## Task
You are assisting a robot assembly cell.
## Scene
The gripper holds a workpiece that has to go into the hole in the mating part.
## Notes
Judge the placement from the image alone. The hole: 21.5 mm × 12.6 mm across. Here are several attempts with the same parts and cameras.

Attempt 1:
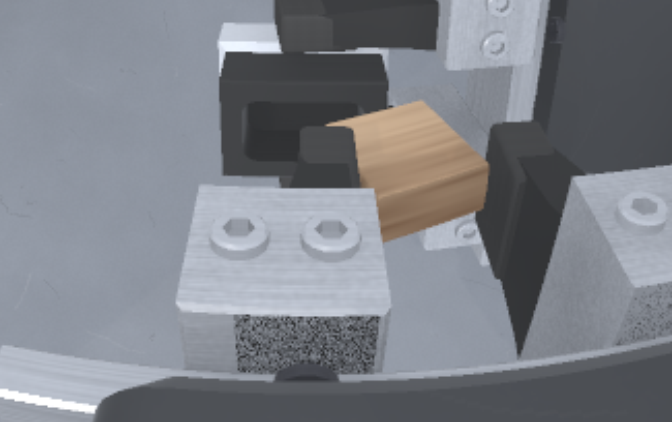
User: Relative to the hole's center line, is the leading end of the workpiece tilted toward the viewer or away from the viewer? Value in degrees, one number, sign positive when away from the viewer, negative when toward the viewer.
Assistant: -2
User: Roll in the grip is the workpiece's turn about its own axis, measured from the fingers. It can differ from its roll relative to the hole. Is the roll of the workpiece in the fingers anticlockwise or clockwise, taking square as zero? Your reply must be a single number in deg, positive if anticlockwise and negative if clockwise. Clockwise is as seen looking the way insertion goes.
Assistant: 5
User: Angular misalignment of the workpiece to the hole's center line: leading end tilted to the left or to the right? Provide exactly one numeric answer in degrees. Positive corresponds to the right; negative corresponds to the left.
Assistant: -18
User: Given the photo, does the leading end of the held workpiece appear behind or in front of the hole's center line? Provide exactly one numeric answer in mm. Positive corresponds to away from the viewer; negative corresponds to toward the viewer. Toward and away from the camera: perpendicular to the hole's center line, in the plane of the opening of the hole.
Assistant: -3.4
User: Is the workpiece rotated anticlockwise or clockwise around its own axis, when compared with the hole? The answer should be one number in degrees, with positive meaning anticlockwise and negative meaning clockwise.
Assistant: 5
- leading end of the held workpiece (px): [375, 134]

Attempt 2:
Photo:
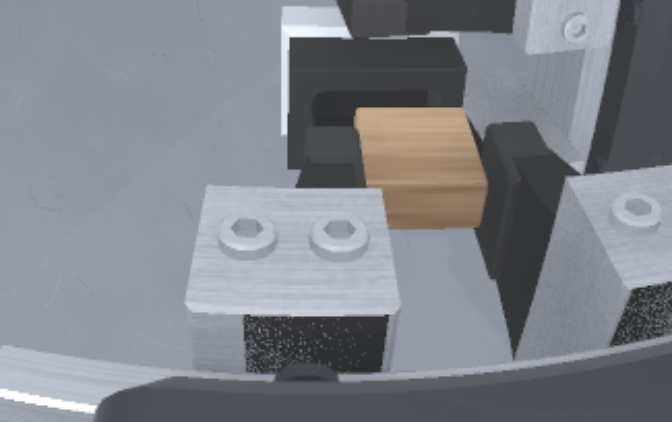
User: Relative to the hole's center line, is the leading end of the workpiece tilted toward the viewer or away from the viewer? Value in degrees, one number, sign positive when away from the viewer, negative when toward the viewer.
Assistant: 1
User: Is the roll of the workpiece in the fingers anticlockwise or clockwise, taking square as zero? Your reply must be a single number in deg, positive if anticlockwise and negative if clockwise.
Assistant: 0
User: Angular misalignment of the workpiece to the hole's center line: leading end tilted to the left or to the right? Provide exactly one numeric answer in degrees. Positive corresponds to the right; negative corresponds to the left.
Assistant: 2
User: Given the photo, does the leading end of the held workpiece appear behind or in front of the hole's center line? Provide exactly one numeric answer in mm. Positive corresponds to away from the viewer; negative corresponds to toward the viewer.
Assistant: 1.6
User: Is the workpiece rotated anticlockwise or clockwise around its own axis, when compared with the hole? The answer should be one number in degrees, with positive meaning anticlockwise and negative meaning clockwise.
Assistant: 0
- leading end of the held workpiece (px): [408, 129]

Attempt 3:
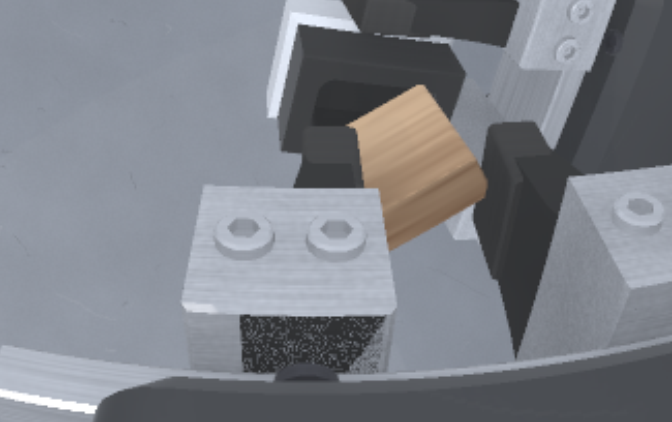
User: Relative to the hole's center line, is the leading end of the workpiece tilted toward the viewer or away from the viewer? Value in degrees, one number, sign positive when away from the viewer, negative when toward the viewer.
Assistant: -4
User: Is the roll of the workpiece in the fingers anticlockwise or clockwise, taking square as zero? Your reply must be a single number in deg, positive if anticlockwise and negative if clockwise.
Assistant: 28
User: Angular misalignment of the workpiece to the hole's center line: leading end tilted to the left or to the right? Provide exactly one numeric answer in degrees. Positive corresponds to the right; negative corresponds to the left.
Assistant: -7
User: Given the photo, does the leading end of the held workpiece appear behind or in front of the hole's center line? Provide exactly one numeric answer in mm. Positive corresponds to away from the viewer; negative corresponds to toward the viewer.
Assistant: -2.3
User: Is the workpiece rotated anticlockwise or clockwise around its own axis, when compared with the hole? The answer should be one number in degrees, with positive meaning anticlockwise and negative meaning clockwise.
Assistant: 39
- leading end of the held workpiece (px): [384, 127]
